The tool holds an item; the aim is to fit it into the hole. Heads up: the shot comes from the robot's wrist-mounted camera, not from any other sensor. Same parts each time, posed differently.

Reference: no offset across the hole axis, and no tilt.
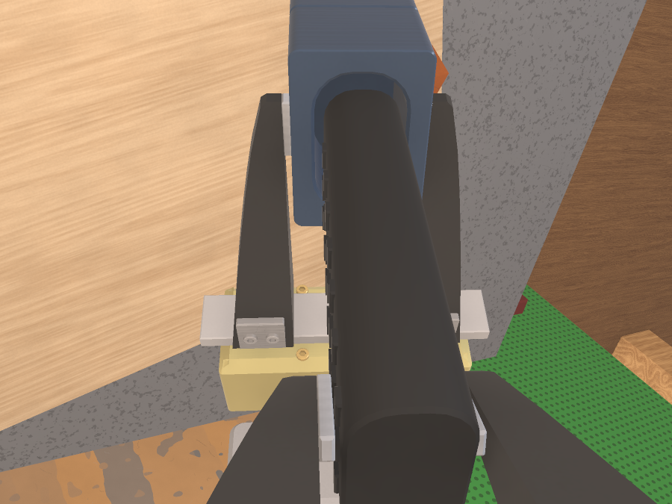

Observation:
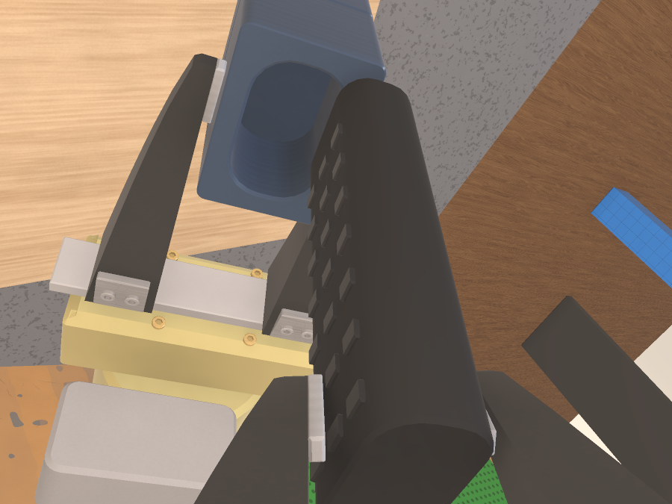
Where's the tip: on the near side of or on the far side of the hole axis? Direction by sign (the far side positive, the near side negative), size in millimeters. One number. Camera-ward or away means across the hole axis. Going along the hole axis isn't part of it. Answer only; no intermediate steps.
+1.6

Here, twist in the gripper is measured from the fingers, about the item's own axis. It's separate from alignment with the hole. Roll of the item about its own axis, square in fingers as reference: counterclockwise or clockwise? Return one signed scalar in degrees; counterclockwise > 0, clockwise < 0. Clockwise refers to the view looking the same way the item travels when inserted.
-19

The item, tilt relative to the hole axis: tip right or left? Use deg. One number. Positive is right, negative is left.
+1

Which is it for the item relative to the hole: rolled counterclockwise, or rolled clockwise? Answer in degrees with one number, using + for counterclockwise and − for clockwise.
0

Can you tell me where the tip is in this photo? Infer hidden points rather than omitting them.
(359, 140)
